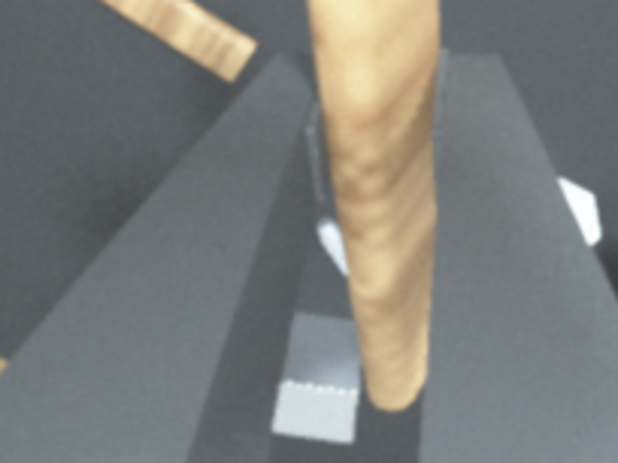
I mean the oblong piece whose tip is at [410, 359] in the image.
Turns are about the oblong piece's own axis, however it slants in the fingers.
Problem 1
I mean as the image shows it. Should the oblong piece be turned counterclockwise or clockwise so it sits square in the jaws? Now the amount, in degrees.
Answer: Counterclockwise, 23.1°
